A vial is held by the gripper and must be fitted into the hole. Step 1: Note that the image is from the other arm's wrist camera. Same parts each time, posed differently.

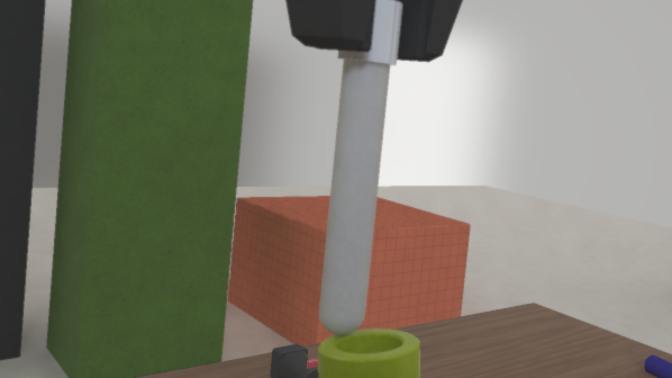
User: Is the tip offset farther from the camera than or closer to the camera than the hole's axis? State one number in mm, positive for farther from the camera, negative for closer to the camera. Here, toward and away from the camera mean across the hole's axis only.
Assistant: +5.6

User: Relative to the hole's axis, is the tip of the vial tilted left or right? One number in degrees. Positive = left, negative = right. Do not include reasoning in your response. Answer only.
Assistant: +6

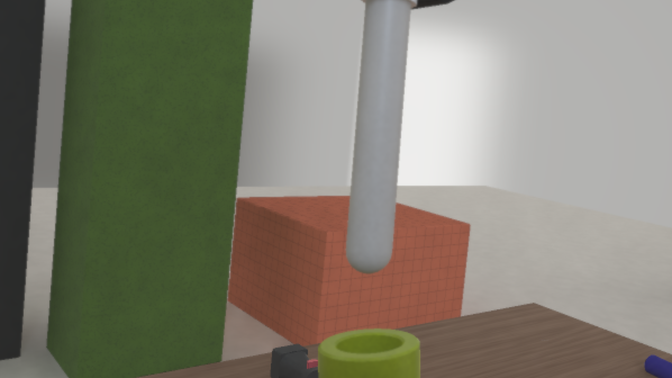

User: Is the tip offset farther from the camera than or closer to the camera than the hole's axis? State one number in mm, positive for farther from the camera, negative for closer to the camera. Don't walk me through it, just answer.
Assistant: +3.2

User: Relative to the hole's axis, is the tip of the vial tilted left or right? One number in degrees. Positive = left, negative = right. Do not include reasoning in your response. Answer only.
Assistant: +5

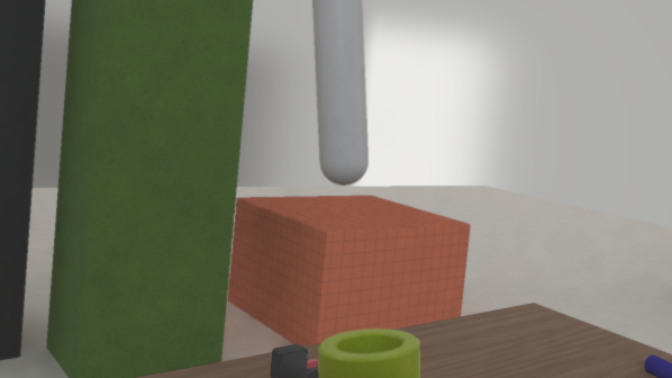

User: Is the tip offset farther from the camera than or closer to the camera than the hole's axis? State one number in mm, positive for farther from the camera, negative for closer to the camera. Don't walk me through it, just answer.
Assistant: -1.6

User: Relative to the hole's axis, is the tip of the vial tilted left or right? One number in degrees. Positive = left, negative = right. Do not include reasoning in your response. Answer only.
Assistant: -2

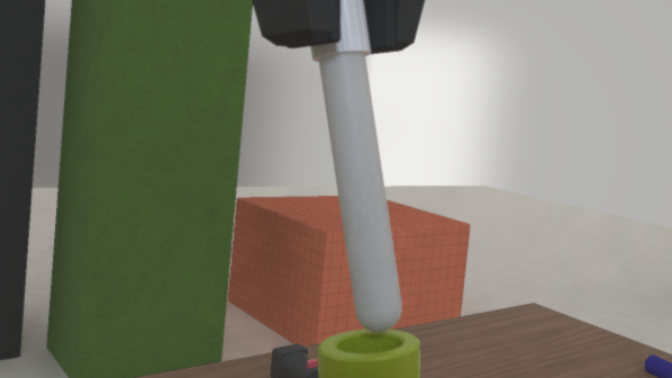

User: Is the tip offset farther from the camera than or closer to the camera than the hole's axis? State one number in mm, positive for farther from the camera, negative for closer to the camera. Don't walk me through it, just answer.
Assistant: +1.4

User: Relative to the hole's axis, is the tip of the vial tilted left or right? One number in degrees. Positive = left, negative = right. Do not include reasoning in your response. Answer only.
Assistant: -8

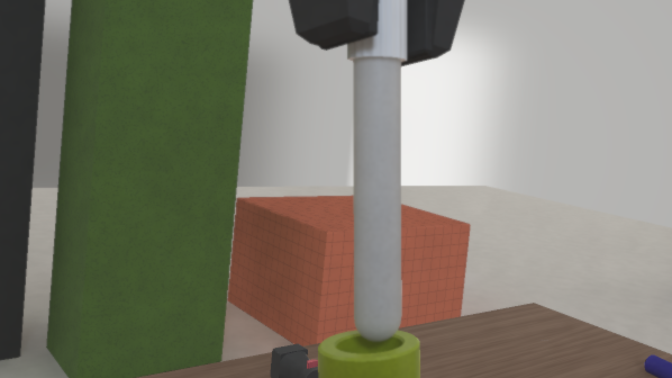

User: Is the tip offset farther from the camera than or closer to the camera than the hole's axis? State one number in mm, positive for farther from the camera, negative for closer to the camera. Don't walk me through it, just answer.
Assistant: +0.5

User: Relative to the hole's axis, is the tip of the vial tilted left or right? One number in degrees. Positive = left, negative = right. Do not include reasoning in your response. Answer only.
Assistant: 0

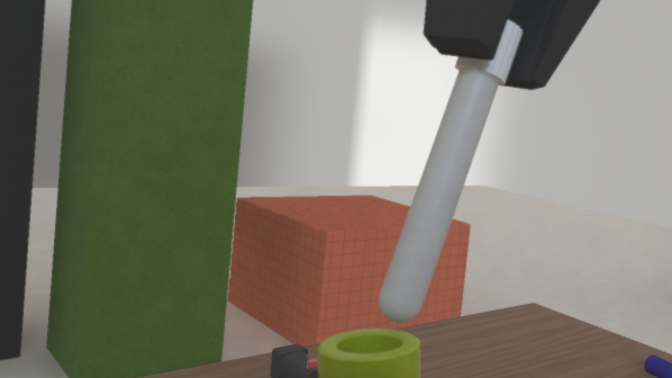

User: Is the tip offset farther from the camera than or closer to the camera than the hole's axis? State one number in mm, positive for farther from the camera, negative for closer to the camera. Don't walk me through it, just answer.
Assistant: +6.4

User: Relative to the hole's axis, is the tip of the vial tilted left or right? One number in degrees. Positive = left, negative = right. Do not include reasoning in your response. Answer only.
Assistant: +20

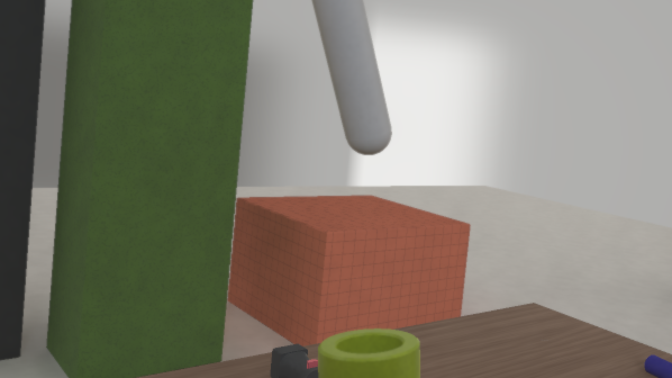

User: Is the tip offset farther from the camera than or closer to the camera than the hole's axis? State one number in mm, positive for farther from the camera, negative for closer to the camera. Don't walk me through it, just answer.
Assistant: +3.4

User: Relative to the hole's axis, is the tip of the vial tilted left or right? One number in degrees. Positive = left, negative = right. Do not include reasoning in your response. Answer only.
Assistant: -12

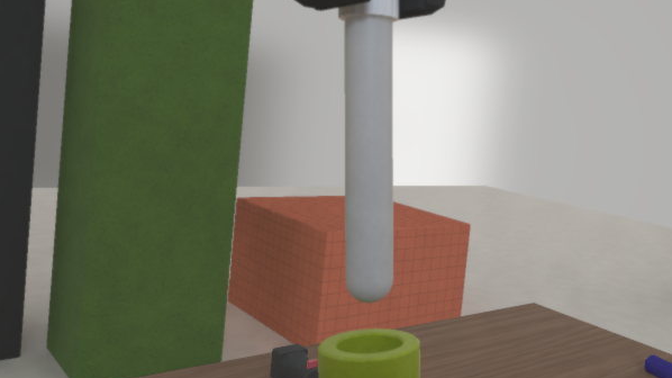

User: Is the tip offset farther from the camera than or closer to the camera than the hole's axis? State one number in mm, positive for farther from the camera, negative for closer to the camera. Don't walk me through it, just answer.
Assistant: 0.0

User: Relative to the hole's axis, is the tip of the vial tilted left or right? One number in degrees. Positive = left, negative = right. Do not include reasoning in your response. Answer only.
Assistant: 0
